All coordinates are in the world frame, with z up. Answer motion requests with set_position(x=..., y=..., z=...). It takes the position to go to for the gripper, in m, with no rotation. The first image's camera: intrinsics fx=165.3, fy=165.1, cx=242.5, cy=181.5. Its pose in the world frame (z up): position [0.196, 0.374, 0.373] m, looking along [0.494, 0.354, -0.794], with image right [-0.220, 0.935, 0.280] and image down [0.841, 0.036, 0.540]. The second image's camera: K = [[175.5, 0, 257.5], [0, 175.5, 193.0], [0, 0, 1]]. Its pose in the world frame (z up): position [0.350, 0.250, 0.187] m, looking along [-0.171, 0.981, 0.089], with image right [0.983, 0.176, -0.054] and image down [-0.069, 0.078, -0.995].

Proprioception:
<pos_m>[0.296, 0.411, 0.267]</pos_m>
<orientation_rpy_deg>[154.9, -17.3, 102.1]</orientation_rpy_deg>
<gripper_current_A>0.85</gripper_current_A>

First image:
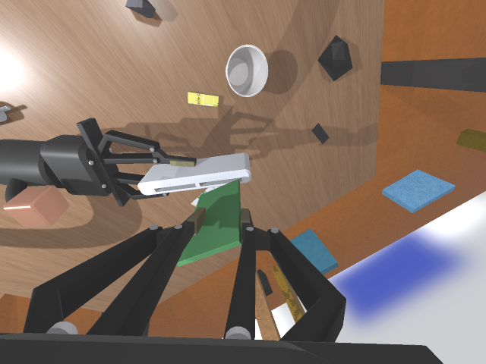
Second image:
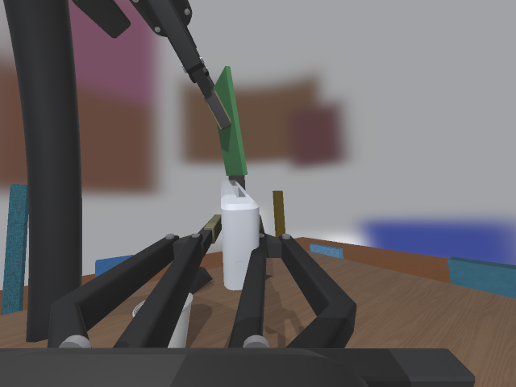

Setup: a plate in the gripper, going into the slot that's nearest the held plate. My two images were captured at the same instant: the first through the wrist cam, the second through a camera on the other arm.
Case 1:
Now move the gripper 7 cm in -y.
set_position(x=0.296, y=0.341, z=0.267)

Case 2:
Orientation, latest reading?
[154.9, -17.3, 102.1]
